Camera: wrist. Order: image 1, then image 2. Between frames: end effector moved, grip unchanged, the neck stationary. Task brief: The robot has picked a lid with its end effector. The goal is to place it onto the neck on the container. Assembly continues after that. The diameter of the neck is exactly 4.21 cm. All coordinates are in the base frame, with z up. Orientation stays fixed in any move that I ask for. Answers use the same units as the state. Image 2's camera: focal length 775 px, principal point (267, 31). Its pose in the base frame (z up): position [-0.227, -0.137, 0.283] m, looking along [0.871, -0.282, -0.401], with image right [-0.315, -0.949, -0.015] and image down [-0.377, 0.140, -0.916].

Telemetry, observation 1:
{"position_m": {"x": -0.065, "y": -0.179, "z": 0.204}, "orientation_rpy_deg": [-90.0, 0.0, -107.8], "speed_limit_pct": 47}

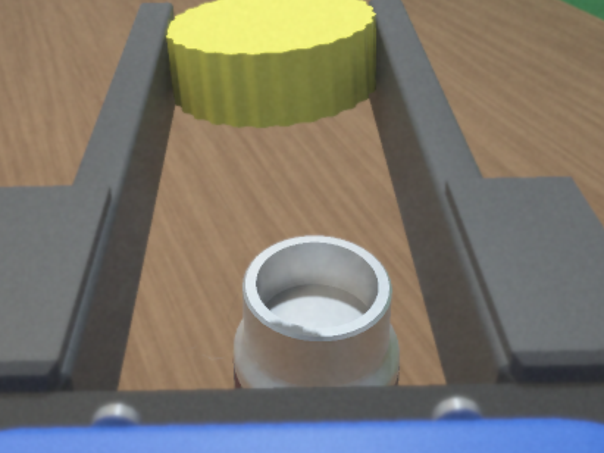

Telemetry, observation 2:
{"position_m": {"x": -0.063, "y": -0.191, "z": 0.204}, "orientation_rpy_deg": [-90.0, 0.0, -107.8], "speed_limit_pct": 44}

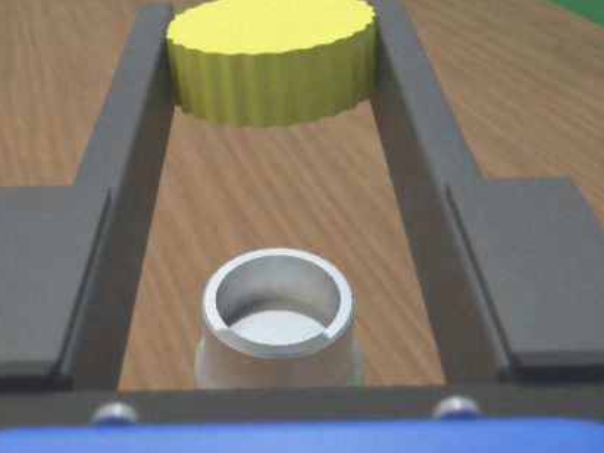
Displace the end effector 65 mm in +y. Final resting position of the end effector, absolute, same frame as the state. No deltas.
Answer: {"x": -0.063, "y": -0.126, "z": 0.204}
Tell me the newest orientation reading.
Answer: [-90.0, 0.0, -107.8]
